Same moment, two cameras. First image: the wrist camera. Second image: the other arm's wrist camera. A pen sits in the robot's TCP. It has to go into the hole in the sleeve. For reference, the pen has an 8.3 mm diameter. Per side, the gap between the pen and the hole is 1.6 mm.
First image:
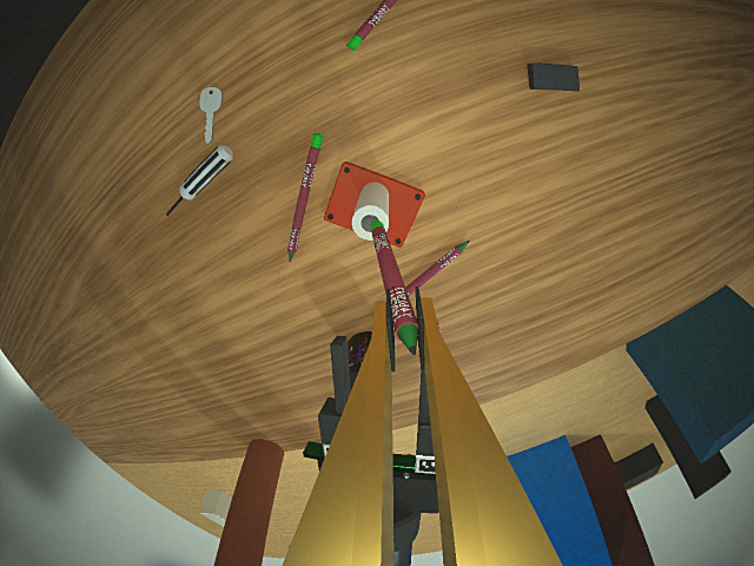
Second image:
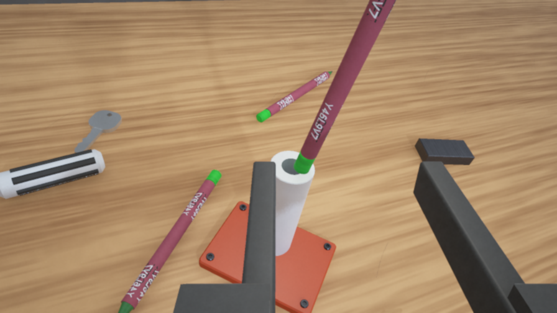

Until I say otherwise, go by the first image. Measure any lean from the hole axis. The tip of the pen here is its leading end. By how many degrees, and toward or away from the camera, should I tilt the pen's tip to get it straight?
2 degrees, toward the camera.
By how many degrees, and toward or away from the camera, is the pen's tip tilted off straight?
2 degrees, away from the camera.
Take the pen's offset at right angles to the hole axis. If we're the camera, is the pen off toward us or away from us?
away from us
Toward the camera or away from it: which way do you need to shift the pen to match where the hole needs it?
Toward
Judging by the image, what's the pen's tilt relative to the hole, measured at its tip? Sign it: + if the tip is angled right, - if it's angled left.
-7°
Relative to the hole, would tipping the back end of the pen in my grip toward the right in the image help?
No
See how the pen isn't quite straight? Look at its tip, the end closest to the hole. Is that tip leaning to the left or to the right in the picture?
Left
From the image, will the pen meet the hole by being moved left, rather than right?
Yes
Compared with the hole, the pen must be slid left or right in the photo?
Left
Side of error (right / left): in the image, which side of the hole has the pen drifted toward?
Right
